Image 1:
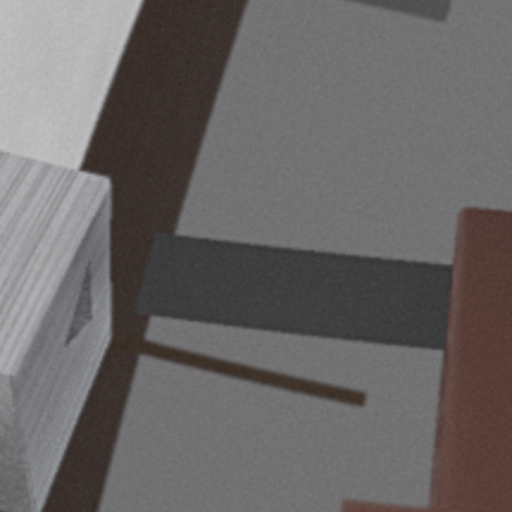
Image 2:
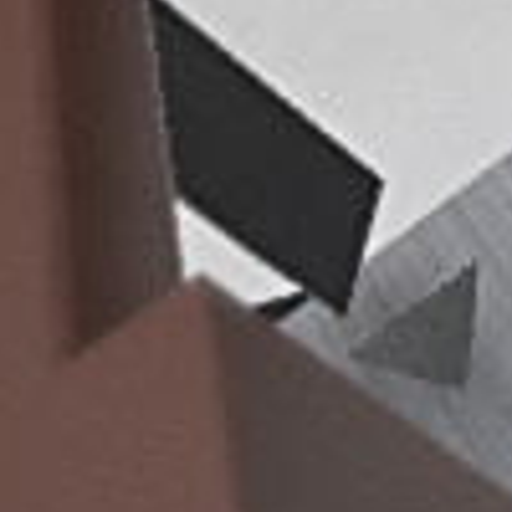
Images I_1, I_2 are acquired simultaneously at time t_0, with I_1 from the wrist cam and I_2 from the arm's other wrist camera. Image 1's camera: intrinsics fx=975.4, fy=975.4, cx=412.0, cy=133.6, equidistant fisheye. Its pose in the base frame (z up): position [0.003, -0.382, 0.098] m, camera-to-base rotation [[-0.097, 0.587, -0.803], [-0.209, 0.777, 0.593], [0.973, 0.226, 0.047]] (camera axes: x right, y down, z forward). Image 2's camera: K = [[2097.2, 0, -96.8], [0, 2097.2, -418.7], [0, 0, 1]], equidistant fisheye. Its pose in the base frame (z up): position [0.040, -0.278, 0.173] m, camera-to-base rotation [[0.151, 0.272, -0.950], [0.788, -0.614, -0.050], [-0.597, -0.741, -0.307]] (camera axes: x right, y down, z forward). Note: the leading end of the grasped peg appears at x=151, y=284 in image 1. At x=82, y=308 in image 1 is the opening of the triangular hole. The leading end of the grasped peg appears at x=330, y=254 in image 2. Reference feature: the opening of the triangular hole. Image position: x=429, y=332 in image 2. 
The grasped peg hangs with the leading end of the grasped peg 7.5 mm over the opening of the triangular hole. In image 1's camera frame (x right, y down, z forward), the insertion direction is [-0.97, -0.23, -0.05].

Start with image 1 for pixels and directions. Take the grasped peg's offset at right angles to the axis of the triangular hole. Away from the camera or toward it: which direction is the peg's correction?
Toward the camera.

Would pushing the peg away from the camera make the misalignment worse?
Yes

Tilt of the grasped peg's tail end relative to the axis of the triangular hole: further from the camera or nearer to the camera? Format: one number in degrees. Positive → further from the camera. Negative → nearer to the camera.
-7

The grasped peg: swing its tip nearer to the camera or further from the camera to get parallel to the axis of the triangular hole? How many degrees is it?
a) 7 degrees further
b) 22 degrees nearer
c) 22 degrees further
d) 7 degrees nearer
d

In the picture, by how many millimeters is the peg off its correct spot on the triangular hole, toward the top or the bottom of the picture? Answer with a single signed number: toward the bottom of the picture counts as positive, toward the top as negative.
-5.1 mm

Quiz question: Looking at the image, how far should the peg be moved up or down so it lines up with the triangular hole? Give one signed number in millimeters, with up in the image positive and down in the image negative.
-5.1 mm

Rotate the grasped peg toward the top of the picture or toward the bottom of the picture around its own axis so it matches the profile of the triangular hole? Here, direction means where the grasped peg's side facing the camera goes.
down

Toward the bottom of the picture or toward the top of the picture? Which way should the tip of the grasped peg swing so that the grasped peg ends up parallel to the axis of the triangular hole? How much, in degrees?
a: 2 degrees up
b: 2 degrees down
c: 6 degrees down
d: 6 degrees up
d

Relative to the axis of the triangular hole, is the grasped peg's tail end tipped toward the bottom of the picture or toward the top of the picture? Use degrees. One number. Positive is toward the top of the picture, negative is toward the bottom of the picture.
+6
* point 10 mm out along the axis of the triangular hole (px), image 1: x=158, y=328
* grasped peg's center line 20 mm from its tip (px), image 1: x=308, y=304
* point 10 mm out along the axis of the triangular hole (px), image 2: x=361, y=252
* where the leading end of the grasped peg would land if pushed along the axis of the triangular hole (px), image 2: x=381, y=314
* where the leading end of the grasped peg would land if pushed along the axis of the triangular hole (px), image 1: x=94, y=270
